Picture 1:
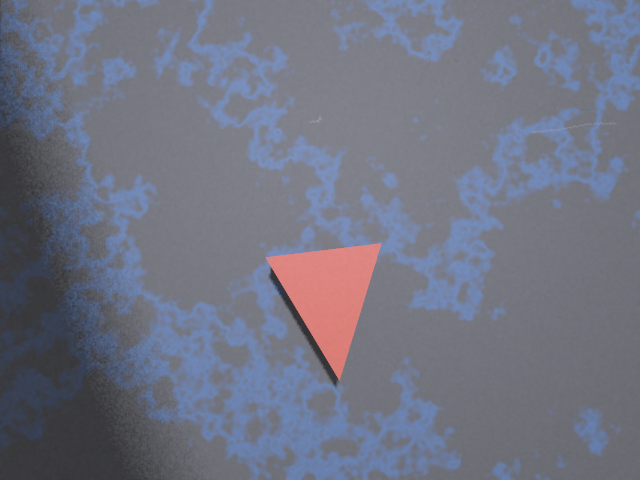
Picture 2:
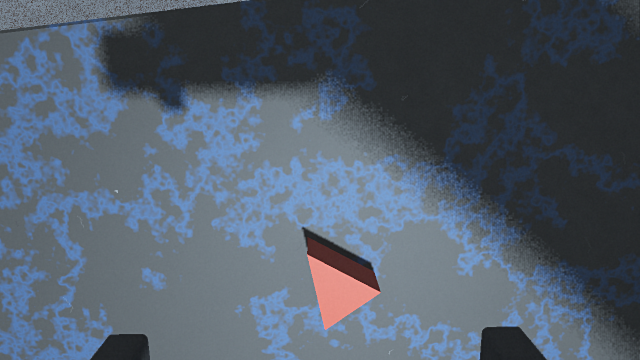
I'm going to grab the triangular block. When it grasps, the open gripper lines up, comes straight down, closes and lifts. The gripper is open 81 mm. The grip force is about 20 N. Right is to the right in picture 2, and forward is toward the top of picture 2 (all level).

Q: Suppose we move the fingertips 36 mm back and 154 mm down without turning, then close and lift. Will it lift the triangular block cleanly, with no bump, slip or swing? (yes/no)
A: yes

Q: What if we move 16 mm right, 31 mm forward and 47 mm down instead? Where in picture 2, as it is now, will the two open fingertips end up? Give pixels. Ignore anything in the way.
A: [239, 188] and [483, 184]

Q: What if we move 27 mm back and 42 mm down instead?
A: [199, 353] and [430, 348]

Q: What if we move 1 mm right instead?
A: [153, 357] and [482, 350]

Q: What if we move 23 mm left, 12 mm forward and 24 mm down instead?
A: [97, 270] and [375, 266]
